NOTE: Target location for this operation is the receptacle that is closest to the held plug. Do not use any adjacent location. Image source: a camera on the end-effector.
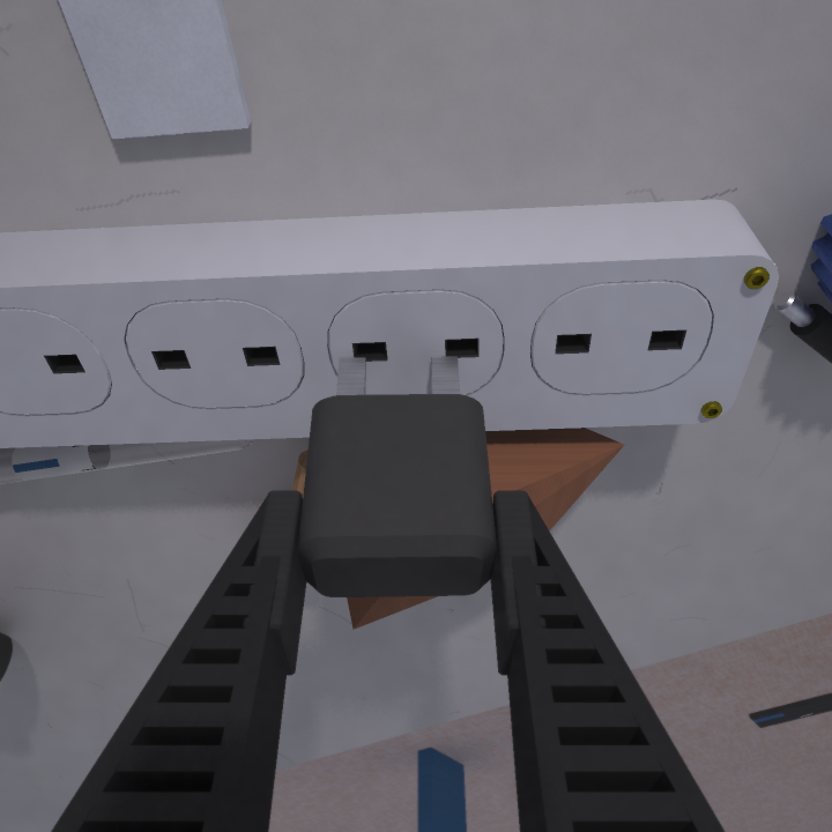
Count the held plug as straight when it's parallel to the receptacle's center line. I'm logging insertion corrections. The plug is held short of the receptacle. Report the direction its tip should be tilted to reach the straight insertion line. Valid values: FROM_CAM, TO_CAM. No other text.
FROM_CAM
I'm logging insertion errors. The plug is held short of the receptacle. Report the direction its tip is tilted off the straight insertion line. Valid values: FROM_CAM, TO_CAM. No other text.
TO_CAM
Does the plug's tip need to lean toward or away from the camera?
It needs to lean away from the camera.
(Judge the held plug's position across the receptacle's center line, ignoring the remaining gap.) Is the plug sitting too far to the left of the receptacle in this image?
Yes
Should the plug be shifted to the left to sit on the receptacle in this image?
No
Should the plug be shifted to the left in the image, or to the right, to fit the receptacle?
It should be shifted to the right.
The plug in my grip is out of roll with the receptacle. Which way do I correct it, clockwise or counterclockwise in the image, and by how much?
Counterclockwise, by 3°.
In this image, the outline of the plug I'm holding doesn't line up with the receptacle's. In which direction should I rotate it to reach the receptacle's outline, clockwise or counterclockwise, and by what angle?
Counterclockwise, 3°.
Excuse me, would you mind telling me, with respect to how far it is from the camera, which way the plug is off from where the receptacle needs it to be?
Too far from the camera
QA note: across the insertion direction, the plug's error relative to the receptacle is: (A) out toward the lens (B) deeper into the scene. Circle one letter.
B
